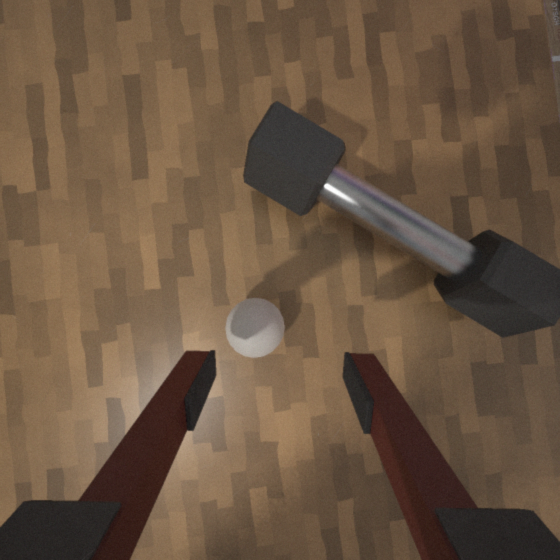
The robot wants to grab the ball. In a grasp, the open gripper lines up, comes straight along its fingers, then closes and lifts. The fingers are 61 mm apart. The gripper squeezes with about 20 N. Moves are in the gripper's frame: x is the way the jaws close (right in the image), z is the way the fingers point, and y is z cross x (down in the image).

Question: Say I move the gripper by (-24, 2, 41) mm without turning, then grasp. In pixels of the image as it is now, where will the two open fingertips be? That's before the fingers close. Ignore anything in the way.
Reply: (195, 328) and (290, 330)

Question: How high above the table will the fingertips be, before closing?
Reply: 19 mm

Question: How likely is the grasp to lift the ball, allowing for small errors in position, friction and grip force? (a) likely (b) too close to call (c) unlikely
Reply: a

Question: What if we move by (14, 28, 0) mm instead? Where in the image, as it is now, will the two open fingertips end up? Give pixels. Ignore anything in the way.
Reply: (245, 411) and (365, 413)

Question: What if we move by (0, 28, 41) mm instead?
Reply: (233, 365) and (325, 366)
